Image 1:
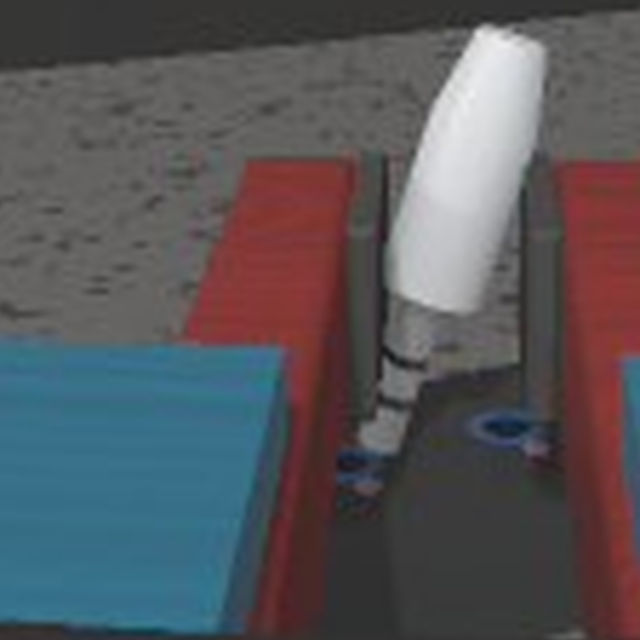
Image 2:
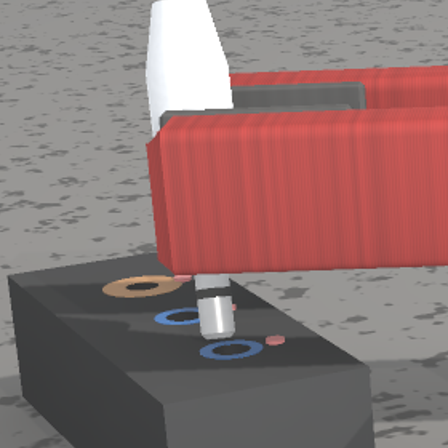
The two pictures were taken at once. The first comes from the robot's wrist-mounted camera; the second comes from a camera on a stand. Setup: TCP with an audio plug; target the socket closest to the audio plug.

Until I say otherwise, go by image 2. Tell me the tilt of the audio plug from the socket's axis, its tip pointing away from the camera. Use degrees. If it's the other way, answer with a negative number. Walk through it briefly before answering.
If it were straight, the audio plug would be seen about 74° from end-on
It's seen about 92° from end-on
Its back end leans 92 - 74 = 18° away from the camera, so its tip points towards the camera
So: -18
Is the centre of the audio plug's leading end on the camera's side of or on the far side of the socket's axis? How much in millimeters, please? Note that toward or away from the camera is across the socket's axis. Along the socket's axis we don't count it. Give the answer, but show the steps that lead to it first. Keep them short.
Image 2: tip at (218, 338), socket at (231, 349)
Image 1: tip at (375, 448), socket at (342, 462)
Let g be the gap along the axis, d the offset away from image 2's camera, and s the offset to the right in image 2
s ≈ -1.2 mm
In image 2 it looks 1.3 mm out along the axis: 0.96 g + 0.28 d = 1.3
In image 1 it looks 2.7 mm across the axis (right is positive): 0.99 d + 0.12 s = 2.7
Solving: g = 0.5 mm, d = 2.9 mm
So: 2.9 mm to the far side
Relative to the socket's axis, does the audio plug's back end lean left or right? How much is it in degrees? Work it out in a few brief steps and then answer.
Tip at (218, 338)
30 mm back along its center line: (184, 51)
If it were straight, that would be at (191, 50)
The difference has a component of 6.9 px left
At about 9.94 px/mm, that's 6.9 / 9.94 = 0.7 mm
Its back end leans asin(0.7 / 30) = 1° that way, so its tip points right
So: 1 degree left
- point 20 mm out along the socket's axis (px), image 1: (340, 226)
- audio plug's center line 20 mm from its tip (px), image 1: (452, 220)
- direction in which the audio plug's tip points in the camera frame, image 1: [-0.31, 0.95, 0.09]
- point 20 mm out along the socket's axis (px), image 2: (213, 159)
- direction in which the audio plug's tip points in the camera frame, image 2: [0.11, 0.99, 0.03]
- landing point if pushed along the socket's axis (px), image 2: (219, 343)
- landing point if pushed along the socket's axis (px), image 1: (375, 454)
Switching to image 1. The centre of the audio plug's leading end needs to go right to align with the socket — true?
no
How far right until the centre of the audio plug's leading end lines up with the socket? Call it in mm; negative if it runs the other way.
-2.7
